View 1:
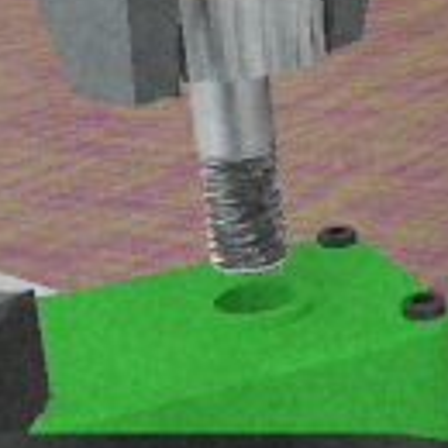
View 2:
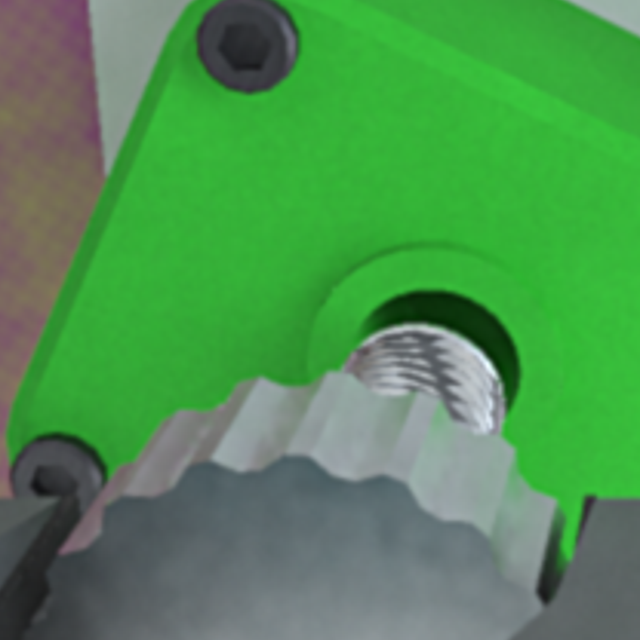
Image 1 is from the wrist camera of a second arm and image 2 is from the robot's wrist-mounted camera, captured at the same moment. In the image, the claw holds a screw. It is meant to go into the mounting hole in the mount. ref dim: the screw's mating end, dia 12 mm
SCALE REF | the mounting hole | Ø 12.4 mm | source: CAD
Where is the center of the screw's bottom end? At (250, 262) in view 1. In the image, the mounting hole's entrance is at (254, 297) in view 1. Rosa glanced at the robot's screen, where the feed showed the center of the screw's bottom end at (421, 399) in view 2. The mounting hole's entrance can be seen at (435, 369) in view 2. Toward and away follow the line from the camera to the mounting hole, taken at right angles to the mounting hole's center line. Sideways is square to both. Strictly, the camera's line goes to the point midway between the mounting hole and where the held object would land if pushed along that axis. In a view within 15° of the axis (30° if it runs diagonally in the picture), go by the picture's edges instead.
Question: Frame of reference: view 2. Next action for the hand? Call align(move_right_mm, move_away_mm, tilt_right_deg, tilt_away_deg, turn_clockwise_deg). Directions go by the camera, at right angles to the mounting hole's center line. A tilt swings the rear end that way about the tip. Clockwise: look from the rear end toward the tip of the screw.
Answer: align(0.1, -0.1, 0, 0, 0)
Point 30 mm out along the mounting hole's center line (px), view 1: (230, 107)
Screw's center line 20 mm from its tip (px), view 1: (235, 135)
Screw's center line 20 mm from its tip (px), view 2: (371, 522)
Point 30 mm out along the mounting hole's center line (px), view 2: (362, 552)
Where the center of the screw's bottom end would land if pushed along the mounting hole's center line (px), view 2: (433, 369)
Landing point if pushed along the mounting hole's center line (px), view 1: (255, 297)
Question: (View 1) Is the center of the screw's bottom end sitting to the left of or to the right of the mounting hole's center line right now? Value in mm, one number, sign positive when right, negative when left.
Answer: 0.1
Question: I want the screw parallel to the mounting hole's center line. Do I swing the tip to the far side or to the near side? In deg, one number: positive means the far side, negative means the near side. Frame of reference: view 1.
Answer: 0
